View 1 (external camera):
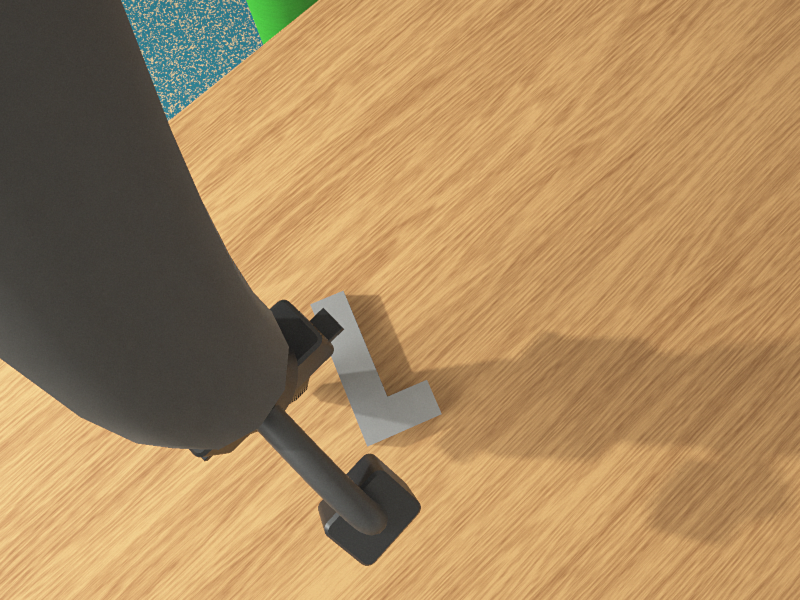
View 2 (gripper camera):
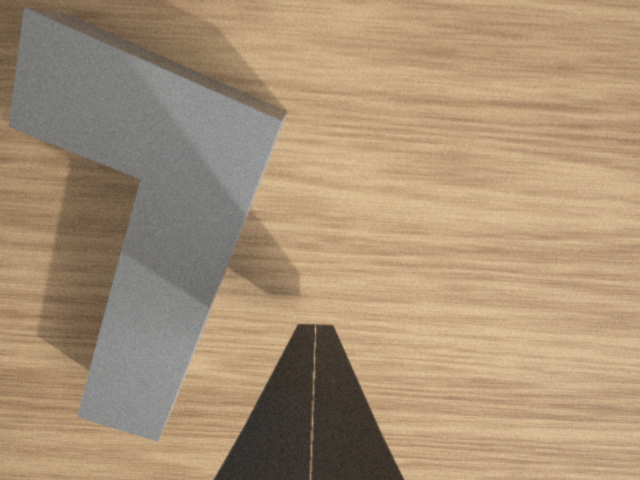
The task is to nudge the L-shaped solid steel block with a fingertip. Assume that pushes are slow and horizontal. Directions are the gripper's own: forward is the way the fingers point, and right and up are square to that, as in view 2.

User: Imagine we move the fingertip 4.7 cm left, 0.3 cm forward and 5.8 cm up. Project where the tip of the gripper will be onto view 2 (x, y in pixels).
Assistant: [122, 119]

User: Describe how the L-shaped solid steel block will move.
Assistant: It slides, and turns counterclockwise by about 30° (seen from above).

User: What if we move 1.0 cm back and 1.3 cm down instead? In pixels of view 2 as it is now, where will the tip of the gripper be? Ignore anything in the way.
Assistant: [313, 389]
